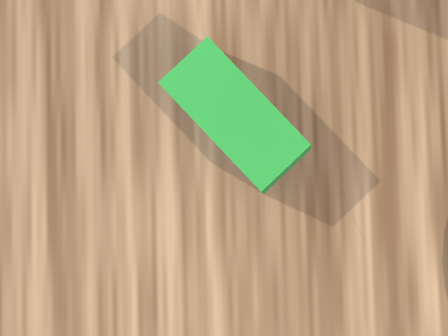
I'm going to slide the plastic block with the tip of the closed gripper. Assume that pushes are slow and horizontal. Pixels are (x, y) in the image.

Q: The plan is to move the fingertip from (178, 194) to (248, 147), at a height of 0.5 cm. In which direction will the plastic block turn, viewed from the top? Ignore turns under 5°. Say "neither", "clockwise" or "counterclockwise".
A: counterclockwise
